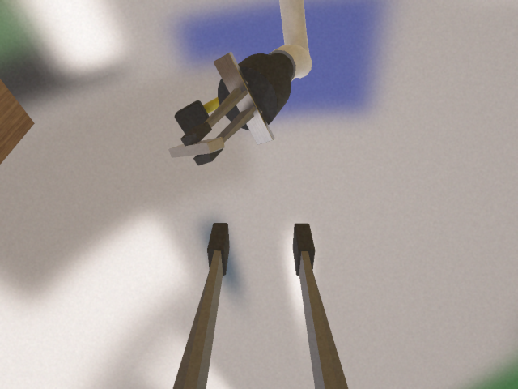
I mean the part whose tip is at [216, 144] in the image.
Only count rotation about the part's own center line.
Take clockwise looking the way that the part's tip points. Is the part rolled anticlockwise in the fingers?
Yes
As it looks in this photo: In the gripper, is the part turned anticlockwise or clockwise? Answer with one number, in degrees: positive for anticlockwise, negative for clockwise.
-15
